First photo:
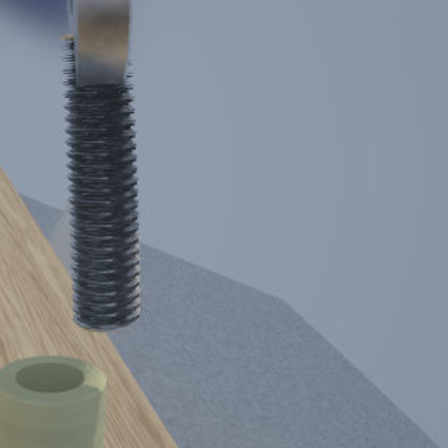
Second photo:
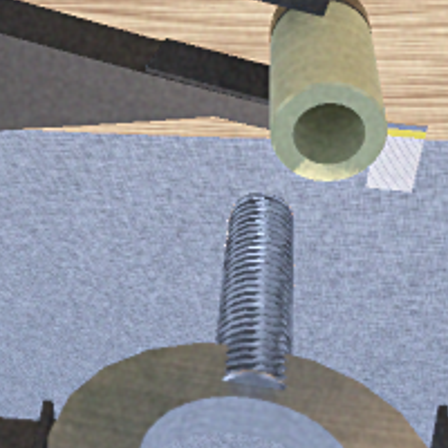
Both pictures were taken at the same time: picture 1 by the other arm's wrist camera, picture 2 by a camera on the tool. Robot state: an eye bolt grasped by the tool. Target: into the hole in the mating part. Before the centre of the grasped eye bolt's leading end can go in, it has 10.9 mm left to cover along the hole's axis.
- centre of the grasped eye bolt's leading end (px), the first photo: [106, 319]
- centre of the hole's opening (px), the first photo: [49, 377]
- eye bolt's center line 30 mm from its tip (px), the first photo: [96, 55]
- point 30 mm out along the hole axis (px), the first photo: [50, 146]
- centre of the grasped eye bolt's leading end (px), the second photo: [261, 218]
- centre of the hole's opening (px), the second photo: [329, 134]
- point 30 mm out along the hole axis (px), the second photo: [341, 288]
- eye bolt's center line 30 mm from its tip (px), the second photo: [250, 386]
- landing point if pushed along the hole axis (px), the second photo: [262, 168]
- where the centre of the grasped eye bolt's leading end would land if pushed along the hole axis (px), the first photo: [103, 402]
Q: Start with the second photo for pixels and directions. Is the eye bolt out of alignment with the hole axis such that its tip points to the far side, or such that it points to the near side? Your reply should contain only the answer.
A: far side
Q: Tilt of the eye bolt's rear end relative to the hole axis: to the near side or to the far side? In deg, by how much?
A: near side, 3°
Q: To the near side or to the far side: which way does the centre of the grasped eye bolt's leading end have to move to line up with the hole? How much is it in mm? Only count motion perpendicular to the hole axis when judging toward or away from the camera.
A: near side, 4.7 mm
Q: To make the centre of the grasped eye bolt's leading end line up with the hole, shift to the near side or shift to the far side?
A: near side
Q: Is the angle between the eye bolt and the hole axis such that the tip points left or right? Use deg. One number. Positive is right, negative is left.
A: 1
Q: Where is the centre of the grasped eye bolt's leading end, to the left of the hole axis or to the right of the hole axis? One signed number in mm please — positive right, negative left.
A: -8.5
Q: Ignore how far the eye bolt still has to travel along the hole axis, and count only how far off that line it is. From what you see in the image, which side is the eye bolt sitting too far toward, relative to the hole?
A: The left
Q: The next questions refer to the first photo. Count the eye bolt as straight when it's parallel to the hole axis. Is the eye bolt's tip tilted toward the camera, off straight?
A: No.
